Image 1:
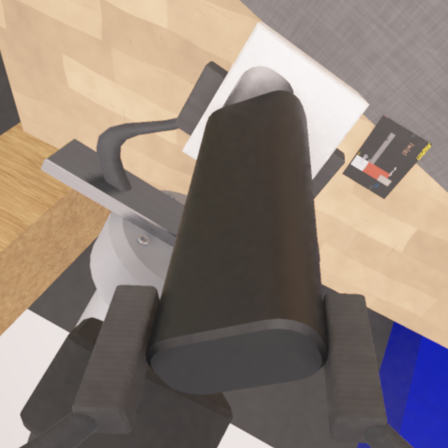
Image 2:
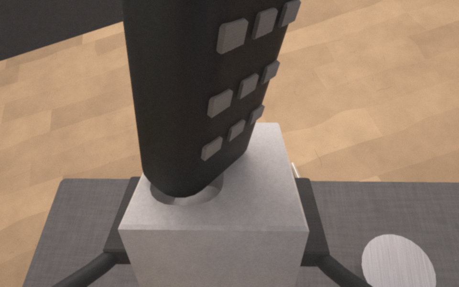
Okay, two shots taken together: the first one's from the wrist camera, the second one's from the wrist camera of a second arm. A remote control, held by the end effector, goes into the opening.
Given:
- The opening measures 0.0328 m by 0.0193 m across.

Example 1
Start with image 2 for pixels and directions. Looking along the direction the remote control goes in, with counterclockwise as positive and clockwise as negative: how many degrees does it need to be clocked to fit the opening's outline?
37.5°
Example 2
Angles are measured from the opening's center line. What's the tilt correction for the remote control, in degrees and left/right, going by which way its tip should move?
7.5° right
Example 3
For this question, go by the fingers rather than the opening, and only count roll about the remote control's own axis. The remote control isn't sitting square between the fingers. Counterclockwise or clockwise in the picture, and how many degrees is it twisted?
Counterclockwise, 21.2°
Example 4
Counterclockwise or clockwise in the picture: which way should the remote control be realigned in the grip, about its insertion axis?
clockwise
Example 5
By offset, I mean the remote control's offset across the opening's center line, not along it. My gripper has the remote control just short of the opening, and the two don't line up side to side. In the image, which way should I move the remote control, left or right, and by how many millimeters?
Left, 2.4 mm
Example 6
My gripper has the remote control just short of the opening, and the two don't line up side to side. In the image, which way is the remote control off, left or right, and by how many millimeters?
Right, 2.4 mm
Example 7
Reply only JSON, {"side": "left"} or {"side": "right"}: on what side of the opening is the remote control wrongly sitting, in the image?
{"side": "right"}
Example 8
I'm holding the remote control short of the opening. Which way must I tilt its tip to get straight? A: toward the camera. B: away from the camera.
A
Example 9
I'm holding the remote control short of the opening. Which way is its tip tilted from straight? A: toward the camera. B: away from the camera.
B
